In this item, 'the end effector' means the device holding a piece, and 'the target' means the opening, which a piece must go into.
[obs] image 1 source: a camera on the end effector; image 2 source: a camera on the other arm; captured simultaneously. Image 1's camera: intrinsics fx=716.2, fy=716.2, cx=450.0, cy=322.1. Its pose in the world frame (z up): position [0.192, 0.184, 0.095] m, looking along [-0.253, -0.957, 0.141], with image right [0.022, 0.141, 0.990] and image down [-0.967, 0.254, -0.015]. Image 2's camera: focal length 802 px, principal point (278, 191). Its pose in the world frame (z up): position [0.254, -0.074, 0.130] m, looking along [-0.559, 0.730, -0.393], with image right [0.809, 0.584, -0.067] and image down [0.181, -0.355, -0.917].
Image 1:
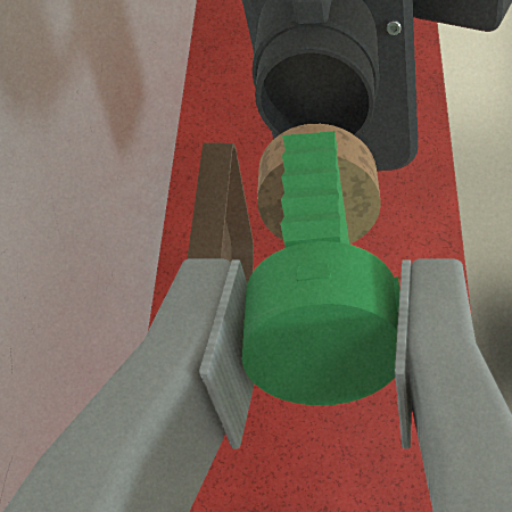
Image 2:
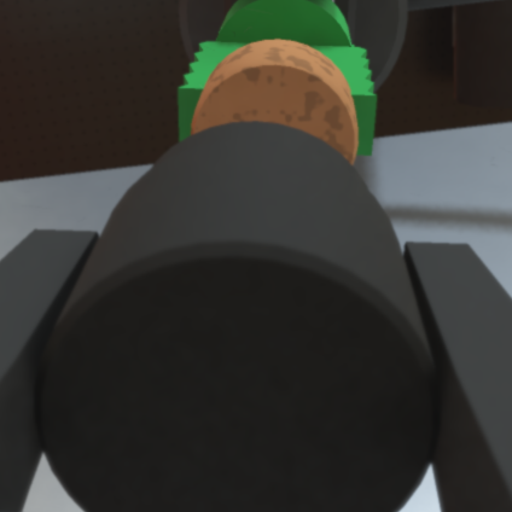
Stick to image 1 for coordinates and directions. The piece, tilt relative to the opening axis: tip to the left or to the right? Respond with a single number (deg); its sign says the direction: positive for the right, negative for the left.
-2

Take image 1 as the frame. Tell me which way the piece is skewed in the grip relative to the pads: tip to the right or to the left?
left

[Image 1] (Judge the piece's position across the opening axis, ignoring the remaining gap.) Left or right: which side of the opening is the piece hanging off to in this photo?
right

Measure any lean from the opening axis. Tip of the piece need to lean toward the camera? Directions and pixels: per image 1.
Yes

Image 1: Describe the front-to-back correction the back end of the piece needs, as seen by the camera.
Leaning away from the camera

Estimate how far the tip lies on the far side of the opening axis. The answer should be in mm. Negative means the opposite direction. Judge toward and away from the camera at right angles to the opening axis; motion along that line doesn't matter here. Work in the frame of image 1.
-2

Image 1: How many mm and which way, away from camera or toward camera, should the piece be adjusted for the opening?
2 mm away from the camera.

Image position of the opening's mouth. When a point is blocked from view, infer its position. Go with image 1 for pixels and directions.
(315, 102)

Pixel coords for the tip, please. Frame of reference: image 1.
(318, 171)

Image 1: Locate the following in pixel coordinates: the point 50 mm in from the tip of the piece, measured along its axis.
(324, 340)

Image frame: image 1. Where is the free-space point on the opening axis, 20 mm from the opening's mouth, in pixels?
(313, 150)

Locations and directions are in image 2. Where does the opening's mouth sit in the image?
(254, 239)

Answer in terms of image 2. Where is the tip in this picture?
(273, 142)

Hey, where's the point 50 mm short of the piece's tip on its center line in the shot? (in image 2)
(284, 53)

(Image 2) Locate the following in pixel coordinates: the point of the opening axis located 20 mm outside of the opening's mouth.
(259, 176)

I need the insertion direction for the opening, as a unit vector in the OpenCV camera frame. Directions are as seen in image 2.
[-0.01, 0.39, -0.92]

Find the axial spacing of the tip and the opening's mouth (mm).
30 mm

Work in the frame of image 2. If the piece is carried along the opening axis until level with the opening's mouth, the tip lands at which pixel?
(269, 227)

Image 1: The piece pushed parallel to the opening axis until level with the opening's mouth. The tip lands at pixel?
(321, 95)
